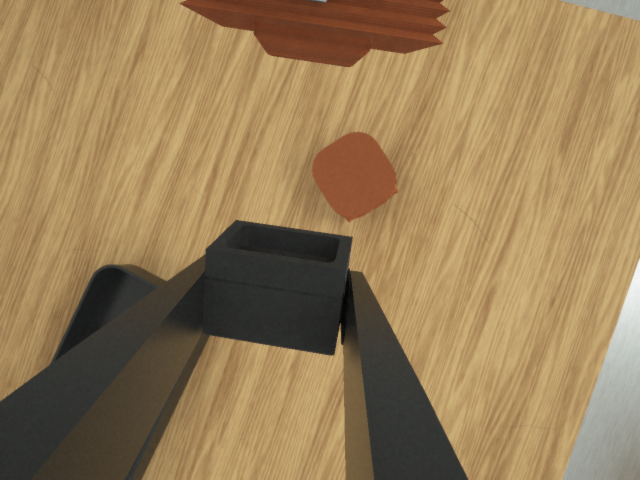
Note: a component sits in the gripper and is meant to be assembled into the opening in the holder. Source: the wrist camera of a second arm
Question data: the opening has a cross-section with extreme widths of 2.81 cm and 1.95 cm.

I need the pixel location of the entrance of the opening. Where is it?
[285, 242]
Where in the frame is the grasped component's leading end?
[310, 60]
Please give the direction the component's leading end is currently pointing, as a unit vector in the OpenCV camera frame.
[-0.14, 0.95, 0.29]
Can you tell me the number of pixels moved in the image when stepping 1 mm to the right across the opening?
3.8
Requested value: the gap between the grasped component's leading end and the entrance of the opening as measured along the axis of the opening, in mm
46.0
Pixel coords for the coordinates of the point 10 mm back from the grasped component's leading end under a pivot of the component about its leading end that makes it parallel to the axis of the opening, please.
[314, 16]
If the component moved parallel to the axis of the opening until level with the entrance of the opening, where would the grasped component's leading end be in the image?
[292, 239]
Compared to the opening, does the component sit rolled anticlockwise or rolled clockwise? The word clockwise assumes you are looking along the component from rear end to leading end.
Anticlockwise
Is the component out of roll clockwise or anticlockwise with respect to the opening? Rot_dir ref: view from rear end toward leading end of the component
Anticlockwise
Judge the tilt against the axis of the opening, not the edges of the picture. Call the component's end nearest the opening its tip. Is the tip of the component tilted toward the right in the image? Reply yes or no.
no
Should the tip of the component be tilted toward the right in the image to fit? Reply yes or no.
yes
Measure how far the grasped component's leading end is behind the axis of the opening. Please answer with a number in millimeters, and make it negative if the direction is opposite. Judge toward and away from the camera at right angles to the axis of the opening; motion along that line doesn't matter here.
3.1
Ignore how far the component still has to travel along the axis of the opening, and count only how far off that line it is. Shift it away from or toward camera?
Toward
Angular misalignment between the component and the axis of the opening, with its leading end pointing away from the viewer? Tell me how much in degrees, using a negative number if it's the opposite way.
-1
